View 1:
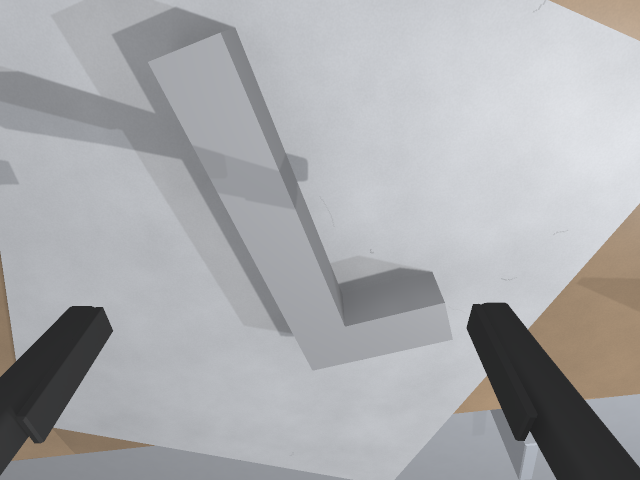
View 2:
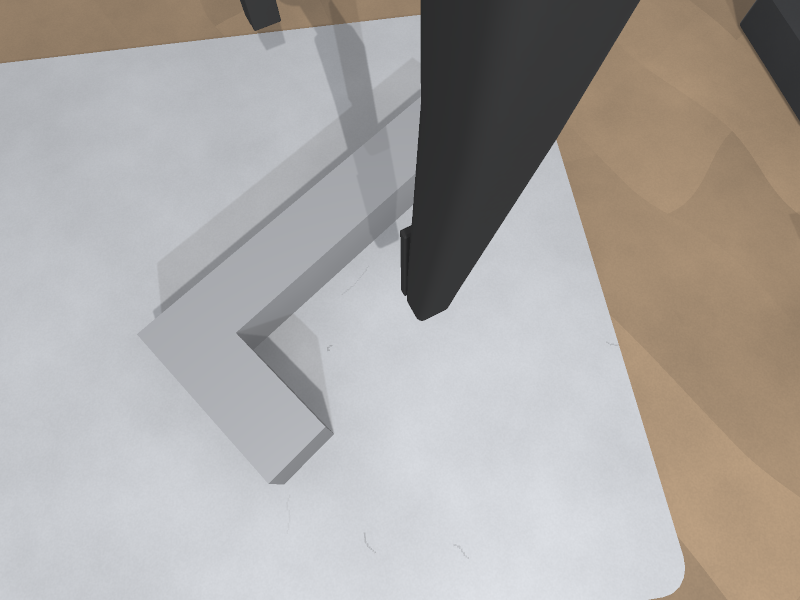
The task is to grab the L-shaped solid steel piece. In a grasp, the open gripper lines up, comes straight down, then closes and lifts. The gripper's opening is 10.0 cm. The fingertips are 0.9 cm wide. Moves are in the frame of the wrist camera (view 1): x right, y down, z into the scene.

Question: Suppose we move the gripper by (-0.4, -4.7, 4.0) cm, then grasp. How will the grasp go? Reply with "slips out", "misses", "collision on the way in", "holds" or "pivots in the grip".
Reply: pivots in the grip
